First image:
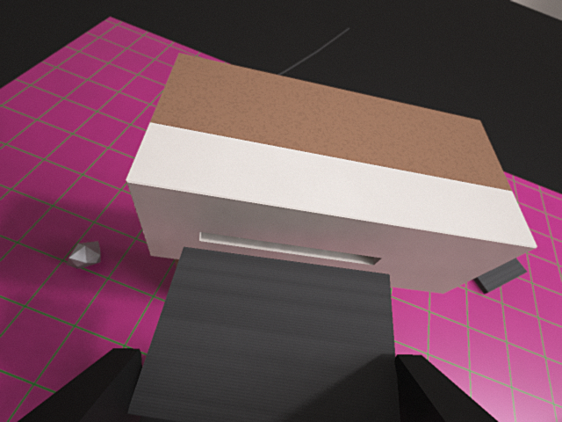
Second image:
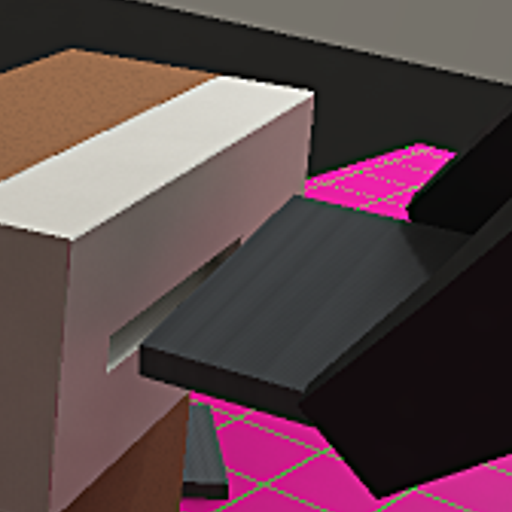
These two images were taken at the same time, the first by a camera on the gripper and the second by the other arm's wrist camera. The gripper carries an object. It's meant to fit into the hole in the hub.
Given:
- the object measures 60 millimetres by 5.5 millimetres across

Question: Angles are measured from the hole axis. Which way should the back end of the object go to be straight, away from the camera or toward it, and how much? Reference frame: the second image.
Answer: Away from the camera, 4 degrees.
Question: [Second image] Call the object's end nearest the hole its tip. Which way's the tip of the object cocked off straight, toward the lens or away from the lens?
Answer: Away
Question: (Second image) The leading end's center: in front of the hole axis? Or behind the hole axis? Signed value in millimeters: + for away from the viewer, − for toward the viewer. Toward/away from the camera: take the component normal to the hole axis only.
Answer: -6.1
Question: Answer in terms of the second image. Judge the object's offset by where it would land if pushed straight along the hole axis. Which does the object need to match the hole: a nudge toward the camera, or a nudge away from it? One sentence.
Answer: It needs a nudge away from the camera.
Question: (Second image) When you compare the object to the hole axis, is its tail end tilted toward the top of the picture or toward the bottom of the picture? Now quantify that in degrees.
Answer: Down, 2 degrees
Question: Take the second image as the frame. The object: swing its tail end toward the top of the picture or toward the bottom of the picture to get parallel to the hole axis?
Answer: Up
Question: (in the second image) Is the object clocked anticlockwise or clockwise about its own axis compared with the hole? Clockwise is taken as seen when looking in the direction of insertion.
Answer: Anticlockwise
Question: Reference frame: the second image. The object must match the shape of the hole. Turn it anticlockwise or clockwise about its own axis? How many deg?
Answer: Clockwise, 10 degrees
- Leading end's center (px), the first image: [284, 263]
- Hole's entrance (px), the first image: [292, 249]
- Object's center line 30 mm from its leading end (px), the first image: [269, 377]
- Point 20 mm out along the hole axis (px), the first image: [290, 310]
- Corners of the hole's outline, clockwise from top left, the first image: [199, 231], [382, 258], [373, 265], [199, 240]
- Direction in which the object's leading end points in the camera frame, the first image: [0.13, -0.82, 0.56]
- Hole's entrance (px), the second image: [180, 298]
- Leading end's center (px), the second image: [222, 276]
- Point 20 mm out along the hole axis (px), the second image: [289, 323]
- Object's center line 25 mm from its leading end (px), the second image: [361, 313]
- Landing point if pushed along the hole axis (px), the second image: [175, 265]
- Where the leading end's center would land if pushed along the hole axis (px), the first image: [285, 238]
